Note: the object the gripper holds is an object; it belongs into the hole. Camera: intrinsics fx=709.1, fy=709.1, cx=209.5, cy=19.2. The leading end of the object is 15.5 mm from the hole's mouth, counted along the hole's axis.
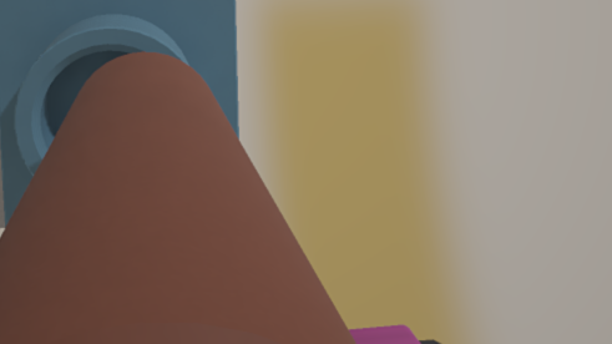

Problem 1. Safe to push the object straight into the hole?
No. Tilt the object's back end 2.2° down in the image, pivoting on its tip. Move the object 9 mm left and 3 mm down in the image. Then slide it straight in.

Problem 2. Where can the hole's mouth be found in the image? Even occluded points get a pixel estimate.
(110, 121)

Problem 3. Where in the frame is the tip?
(145, 125)

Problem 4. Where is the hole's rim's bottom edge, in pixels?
(111, 188)

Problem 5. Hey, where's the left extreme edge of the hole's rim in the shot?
(39, 123)

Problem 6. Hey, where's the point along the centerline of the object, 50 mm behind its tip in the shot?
(146, 189)

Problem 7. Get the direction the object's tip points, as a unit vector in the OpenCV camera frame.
[-0.09, -0.06, 0.99]

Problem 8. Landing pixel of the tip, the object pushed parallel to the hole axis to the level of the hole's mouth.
(144, 110)
